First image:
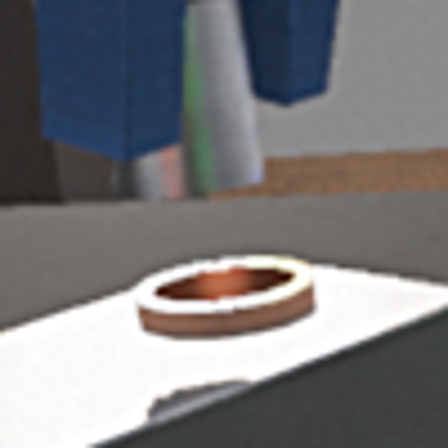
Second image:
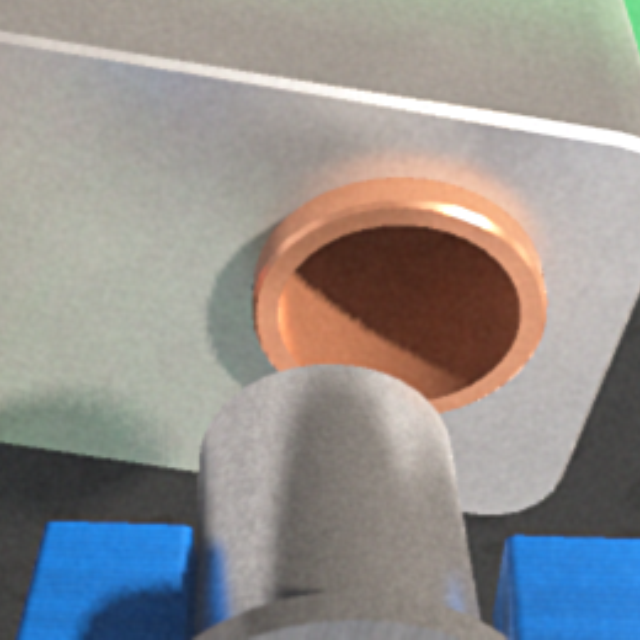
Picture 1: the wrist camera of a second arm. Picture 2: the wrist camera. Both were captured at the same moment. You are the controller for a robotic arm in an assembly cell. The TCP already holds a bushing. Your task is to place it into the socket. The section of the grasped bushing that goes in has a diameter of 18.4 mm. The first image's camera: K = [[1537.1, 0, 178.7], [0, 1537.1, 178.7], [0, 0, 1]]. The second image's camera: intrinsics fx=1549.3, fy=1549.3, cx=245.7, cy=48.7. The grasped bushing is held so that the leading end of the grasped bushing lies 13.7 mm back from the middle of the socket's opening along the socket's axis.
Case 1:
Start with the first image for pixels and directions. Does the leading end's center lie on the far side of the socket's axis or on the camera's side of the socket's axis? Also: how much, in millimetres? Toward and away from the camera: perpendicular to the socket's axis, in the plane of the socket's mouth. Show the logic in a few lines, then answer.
The first image: leading end at (190, 188), socket at (223, 283)
The second image: leading end at (325, 461), socket at (398, 317)
Let g be the gap along the axis, d the offset away from the first image's camera, and s the offset to the right in the first image
s ≈ -2.7 mm
In the first image it looks 12.0 mm out along the axis: 0.97 g + 0.24 d = 12.0
In the second image it looks -5.9 mm across the axis (right is positive): 0.81 d + 0.59 s = -5.9
Solving: g = 13.7 mm, d = -5.3 mm
Final answer: 5.3 mm to the camera's side
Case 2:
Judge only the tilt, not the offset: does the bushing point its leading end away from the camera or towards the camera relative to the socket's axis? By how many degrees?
5° towards
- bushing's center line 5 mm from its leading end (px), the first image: (184, 148)
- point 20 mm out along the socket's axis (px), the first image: (204, 129)
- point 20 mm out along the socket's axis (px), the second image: (409, 520)
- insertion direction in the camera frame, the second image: [0.04, -0.55, 0.83]
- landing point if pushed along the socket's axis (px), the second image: (325, 329)
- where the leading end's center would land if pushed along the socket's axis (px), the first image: (203, 296)
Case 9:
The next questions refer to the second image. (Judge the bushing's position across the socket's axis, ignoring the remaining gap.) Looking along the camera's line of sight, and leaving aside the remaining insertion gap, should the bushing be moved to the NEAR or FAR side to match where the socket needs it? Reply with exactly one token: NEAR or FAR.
NEAR
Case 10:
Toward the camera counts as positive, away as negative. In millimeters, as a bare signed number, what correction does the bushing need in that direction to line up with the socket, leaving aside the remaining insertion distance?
1.1
